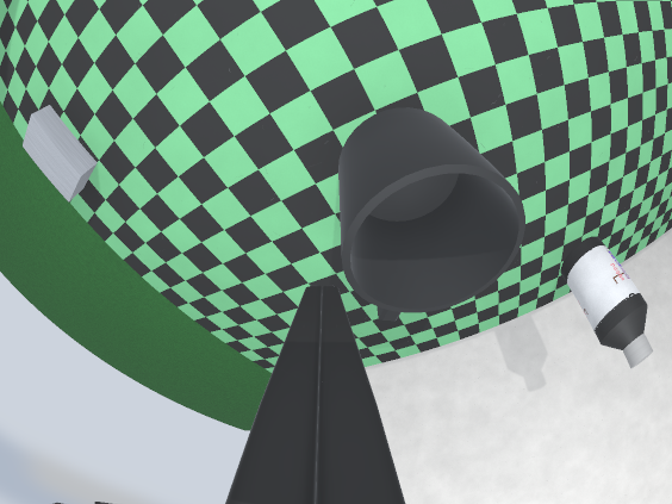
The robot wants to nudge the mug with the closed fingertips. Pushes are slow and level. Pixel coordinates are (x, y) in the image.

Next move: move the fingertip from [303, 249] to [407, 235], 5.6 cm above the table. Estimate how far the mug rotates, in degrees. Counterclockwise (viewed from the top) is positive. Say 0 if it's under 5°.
0
